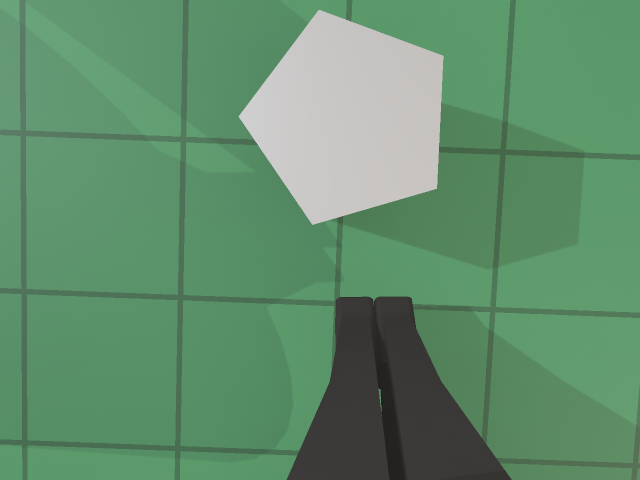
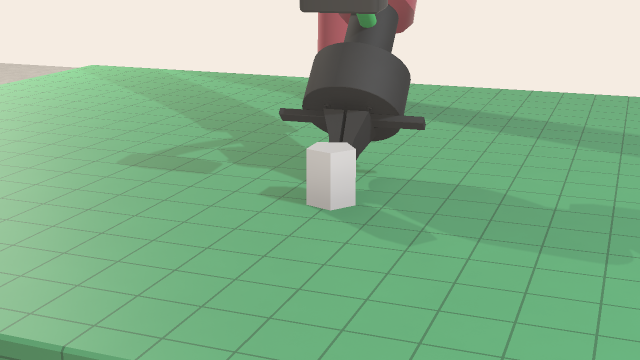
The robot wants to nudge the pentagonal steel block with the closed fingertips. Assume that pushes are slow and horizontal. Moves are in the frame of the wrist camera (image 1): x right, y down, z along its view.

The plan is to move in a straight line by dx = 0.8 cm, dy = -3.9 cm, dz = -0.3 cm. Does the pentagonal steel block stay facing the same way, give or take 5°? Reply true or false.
false
